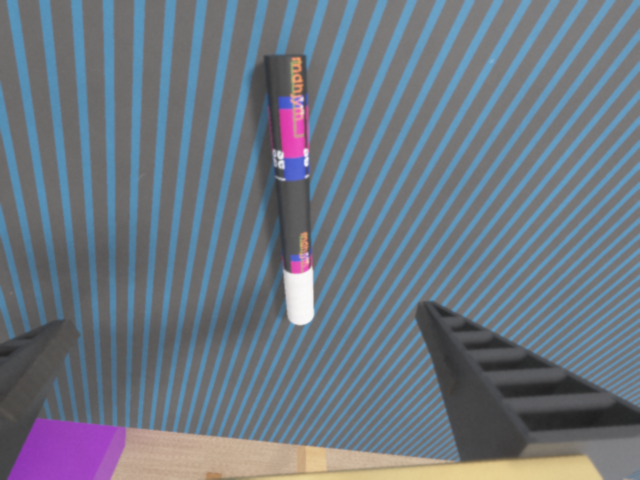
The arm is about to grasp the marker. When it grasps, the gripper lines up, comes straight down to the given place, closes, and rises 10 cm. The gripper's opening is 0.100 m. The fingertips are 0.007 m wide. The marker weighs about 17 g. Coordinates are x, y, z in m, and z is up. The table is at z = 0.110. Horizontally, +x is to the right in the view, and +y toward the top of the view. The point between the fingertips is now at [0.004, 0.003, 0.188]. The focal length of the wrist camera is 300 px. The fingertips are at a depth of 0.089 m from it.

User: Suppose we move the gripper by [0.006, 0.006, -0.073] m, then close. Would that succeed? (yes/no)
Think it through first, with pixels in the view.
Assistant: Open fingertips: [178, 197] and [383, 189]
Their height above the table: 0.005 m
Way in: clear.
The fingers overlap it by 0.011 m from their tips.
Width at the pads: 0.016 m
Once gripped, the pads press on it head-on.
Weight: about 17 g
Center of mass: [294, 219], 0.013 m horizontally from the middle of where it's gripped
The pads can hold that.
Answer: yes

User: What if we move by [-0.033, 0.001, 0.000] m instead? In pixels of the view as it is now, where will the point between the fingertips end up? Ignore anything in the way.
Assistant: [136, 320]

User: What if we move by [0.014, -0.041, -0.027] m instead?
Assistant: [300, 331]

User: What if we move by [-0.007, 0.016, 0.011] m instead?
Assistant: [201, 310]

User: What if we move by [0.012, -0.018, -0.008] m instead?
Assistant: [295, 333]
